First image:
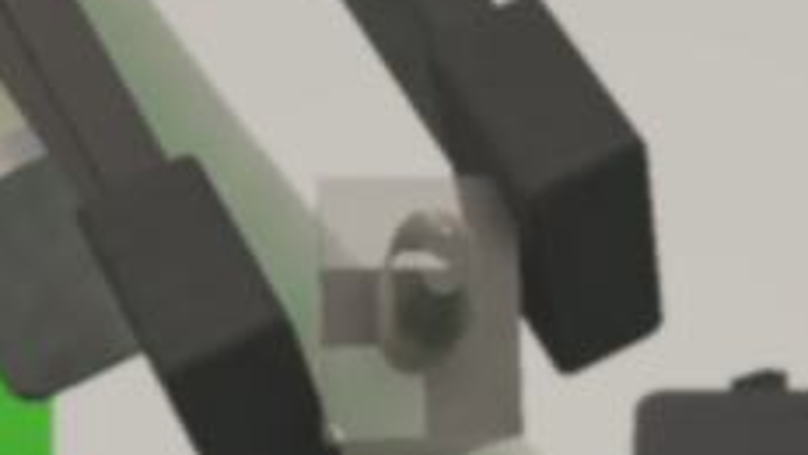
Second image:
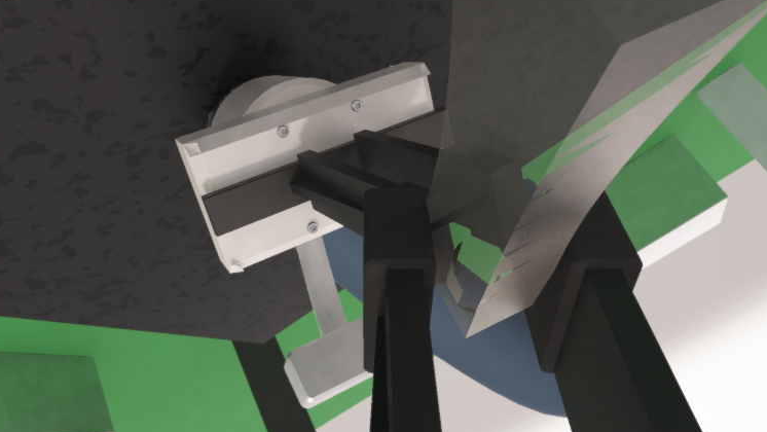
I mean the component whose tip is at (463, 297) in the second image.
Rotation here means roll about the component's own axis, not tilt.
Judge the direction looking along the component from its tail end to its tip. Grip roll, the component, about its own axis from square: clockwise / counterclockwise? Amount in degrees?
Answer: counterclockwise, 26°
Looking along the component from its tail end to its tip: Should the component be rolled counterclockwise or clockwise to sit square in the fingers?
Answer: clockwise
